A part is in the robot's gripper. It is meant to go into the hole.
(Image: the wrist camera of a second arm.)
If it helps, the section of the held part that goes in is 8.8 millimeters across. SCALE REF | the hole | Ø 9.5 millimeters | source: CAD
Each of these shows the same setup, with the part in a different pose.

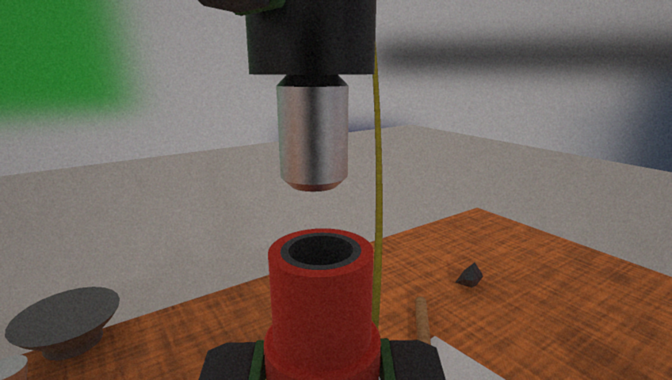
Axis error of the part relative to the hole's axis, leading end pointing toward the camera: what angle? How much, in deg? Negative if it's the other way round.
1
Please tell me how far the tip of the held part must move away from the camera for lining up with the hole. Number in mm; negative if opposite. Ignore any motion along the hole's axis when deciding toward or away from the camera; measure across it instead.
2.1
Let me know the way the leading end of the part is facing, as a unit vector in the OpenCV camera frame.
[0.00, 0.95, 0.30]
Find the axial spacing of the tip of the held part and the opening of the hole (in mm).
10.6 mm

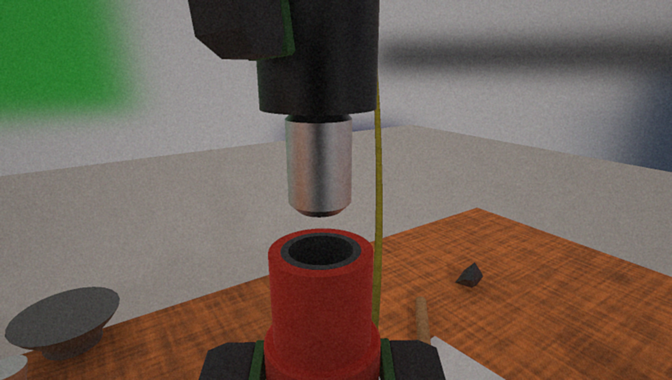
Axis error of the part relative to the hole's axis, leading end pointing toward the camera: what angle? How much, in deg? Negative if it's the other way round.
0
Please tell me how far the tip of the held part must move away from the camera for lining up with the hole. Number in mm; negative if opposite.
0.0
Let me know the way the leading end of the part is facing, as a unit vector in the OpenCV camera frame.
[0.00, 0.95, 0.31]
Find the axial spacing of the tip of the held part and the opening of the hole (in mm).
6.3 mm

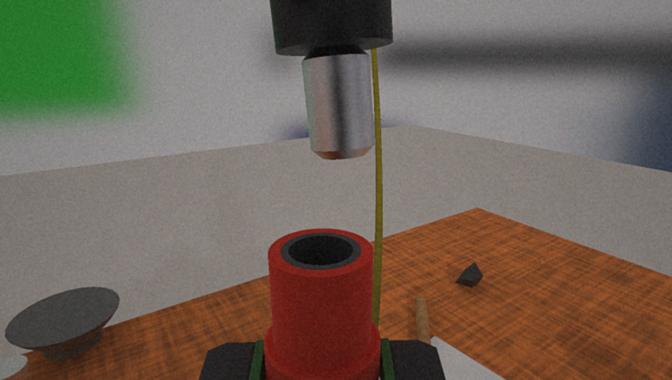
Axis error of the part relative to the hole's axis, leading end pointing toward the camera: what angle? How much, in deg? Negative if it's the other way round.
4
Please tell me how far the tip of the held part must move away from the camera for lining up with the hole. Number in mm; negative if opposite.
-1.0
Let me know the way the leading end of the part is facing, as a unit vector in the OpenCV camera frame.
[0.09, 0.97, 0.24]
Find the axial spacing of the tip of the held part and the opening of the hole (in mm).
13.8 mm

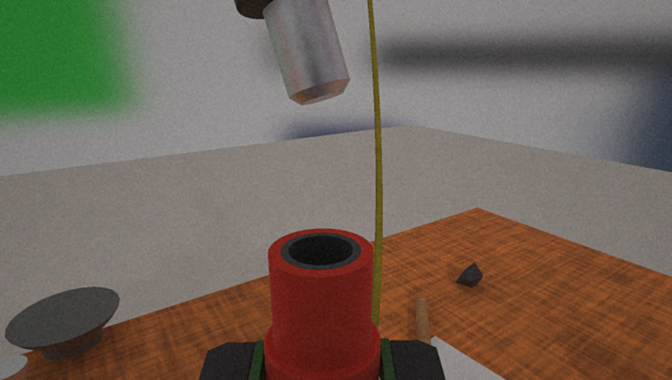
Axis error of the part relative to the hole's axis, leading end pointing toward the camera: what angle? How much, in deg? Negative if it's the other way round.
11
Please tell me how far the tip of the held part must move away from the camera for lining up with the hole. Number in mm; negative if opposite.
-3.6
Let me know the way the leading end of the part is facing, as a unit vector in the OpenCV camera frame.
[0.28, 0.95, 0.13]
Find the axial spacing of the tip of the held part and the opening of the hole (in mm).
21.2 mm

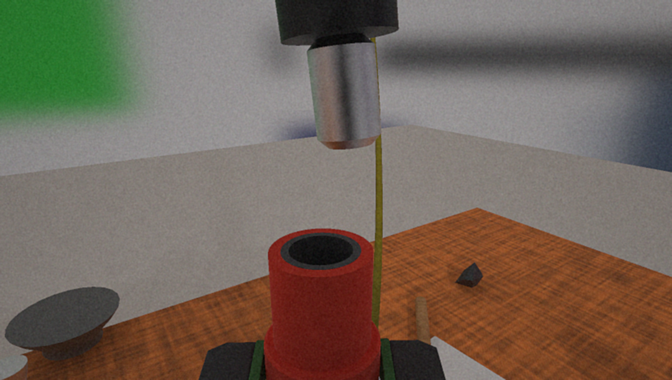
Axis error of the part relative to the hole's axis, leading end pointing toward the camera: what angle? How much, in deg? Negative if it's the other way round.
2
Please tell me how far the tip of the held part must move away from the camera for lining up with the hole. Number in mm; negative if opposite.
-1.6
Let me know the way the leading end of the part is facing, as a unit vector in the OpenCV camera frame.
[0.11, 0.96, 0.27]
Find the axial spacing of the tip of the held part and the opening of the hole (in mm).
15.1 mm

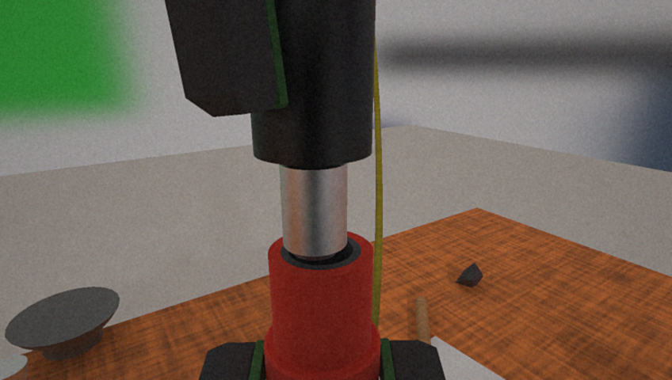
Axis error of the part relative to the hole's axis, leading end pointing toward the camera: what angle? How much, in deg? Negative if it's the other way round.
0
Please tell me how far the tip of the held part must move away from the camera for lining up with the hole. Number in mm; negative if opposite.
2.3
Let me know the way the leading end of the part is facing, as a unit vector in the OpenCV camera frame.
[0.00, 0.95, 0.31]
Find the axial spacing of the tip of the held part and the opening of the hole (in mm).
1.1 mm

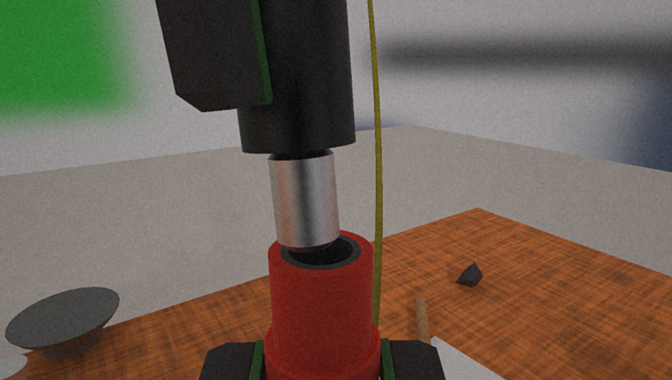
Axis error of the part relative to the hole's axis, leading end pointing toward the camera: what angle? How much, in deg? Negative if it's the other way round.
6
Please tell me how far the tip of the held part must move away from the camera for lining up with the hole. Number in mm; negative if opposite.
1.4
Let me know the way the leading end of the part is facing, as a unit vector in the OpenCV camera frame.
[0.08, 0.97, 0.22]
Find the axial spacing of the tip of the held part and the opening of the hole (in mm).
1.6 mm

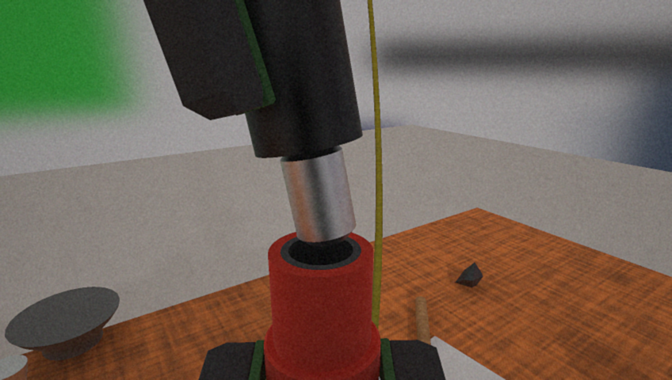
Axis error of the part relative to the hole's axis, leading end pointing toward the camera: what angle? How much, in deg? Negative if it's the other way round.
4
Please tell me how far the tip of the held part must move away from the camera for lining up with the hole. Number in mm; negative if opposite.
-1.0
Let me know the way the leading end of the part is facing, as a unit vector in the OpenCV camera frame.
[0.18, 0.95, 0.25]
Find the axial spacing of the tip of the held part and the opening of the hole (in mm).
1.4 mm
